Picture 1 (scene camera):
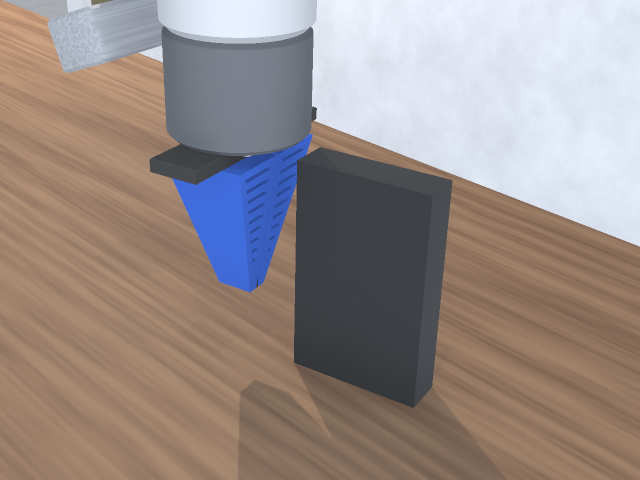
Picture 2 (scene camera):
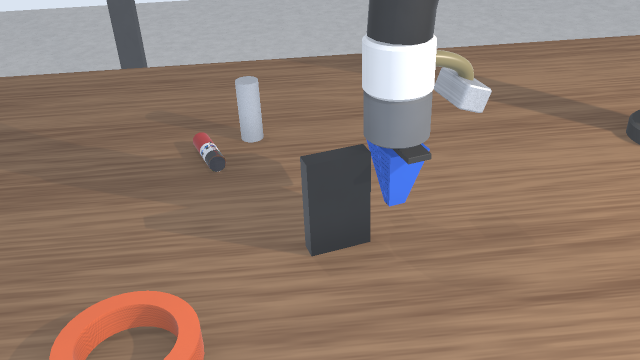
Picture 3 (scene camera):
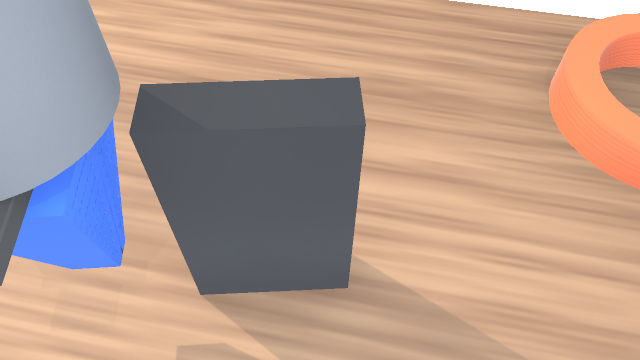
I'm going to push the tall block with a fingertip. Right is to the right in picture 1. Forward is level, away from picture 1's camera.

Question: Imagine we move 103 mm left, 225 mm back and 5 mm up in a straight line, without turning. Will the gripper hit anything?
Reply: No.
